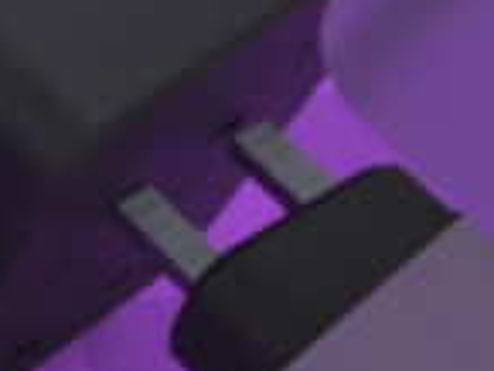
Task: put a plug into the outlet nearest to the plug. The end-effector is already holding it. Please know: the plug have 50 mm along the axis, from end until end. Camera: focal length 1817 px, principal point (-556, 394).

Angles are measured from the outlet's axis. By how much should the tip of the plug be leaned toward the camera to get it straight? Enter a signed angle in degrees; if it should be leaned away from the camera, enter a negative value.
8°

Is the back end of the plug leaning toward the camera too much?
Yes

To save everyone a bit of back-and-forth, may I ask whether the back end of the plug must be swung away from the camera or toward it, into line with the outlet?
Away
